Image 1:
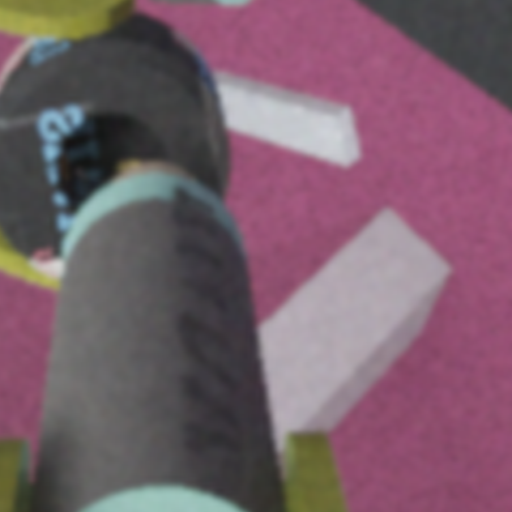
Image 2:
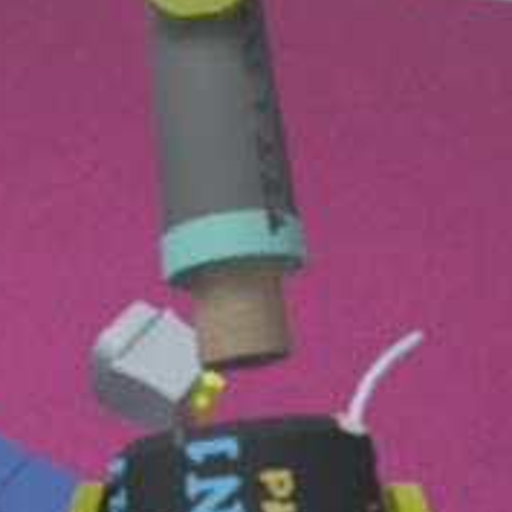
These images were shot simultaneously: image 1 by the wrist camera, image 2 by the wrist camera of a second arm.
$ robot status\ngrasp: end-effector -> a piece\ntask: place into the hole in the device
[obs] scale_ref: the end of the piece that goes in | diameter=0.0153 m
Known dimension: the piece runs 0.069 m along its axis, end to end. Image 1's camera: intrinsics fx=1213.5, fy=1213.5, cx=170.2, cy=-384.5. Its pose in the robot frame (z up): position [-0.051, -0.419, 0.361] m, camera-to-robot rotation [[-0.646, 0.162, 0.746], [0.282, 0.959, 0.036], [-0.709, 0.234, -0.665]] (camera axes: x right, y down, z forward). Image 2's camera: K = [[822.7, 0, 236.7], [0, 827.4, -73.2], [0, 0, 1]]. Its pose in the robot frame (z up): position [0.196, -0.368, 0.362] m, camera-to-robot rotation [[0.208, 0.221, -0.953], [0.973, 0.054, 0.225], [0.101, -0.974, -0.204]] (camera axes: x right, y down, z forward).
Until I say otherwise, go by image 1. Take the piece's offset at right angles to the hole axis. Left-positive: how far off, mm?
-6 mm
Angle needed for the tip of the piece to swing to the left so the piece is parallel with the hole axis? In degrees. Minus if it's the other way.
2
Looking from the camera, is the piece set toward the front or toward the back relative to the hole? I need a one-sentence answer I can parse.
It is set toward the back.
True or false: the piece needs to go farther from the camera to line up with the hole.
False
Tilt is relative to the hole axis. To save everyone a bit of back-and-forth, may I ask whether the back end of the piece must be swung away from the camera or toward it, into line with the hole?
Away
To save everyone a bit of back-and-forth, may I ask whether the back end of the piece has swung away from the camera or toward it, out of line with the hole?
Toward
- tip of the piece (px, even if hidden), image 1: [154, 215]
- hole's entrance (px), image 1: [110, 167]
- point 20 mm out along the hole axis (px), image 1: [110, 241]
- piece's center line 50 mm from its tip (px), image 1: [157, 467]
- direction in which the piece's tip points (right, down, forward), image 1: [-0.02, 0.00, 1.00]
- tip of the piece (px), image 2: [246, 362]
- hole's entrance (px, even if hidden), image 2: [238, 435]
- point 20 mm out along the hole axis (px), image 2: [226, 287]
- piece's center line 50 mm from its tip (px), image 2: [212, 71]
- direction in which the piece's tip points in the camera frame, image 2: [0.12, 0.80, -0.58]
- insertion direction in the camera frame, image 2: [0.10, 0.79, -0.61]
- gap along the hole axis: 10 mm
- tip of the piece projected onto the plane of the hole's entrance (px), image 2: [253, 438]
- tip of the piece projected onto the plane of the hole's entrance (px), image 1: [152, 179]
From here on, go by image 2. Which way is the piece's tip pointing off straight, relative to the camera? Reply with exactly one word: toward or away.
away
